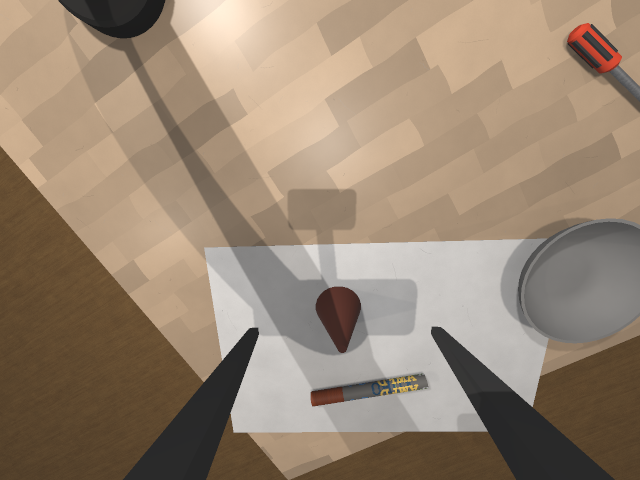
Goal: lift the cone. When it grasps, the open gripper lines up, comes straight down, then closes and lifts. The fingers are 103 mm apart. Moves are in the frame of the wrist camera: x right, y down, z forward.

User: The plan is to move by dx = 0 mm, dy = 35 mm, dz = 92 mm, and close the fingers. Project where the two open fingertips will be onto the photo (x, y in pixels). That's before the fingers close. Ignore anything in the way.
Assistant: (281, 332) and (388, 332)

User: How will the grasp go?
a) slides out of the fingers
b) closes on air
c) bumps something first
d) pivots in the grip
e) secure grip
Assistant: e

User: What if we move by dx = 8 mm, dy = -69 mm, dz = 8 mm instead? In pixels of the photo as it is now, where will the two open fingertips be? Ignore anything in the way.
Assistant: (273, 217) and (437, 215)

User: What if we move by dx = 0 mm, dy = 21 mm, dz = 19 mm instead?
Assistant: (265, 352) and (418, 352)

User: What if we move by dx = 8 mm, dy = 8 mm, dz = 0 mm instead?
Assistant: (271, 343) and (444, 343)

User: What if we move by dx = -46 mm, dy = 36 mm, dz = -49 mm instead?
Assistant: (116, 461) and (369, 463)

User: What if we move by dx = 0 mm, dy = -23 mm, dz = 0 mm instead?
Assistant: (258, 293) and (431, 292)

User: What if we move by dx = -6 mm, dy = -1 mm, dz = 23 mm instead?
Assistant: (257, 317) and (407, 316)

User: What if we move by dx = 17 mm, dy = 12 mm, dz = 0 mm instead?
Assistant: (287, 350) and (460, 349)

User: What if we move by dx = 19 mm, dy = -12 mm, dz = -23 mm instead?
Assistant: (284, 324) and (489, 322)
